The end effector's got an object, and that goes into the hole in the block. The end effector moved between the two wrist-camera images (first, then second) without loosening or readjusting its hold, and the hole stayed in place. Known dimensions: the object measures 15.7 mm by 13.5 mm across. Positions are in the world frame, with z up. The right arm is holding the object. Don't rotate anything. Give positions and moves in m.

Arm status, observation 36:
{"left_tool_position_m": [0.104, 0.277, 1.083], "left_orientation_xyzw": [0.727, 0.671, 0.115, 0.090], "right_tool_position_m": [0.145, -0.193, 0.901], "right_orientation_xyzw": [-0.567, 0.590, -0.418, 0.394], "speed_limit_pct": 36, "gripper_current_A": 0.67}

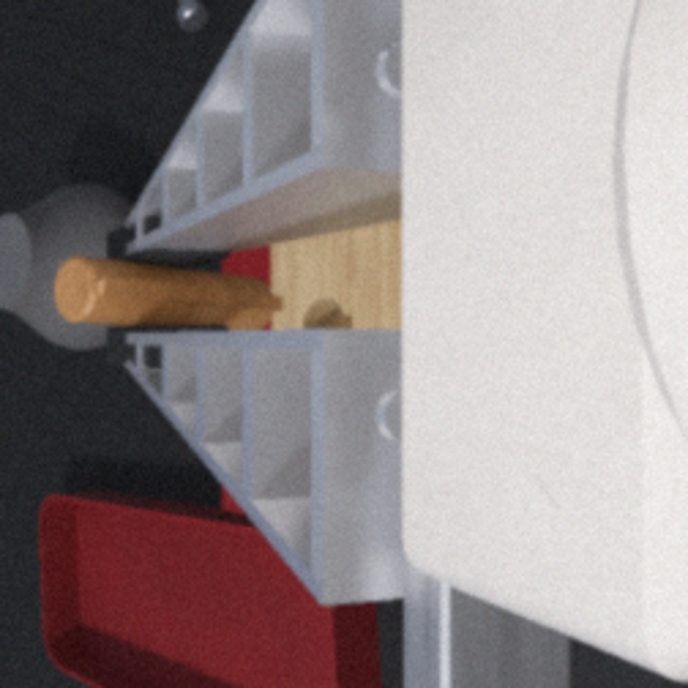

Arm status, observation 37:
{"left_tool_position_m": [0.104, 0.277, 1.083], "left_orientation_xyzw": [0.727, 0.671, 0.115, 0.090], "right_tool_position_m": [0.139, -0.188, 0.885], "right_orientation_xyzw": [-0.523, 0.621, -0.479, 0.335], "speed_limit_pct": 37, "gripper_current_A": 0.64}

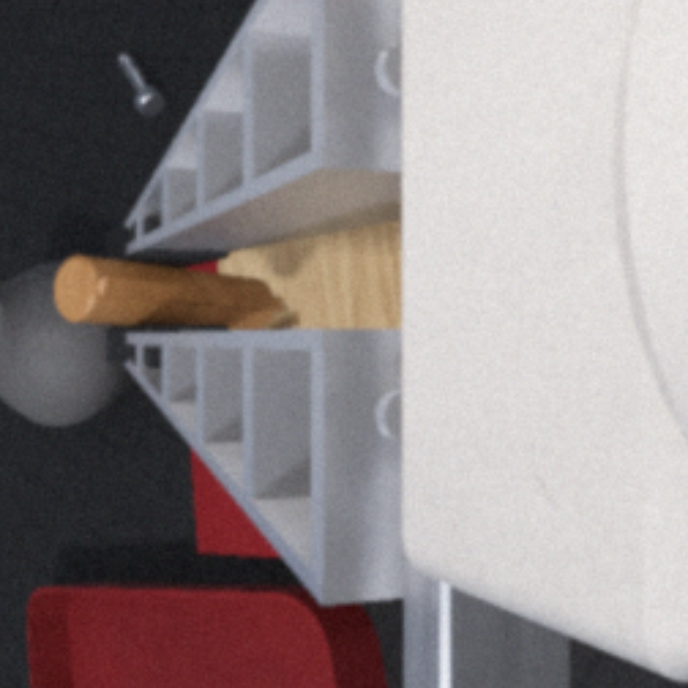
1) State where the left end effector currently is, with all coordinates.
[0.104, 0.277, 1.083]
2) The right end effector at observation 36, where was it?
[0.145, -0.193, 0.901]
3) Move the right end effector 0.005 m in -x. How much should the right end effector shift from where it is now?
[-0.005, 0.000, 0.000]
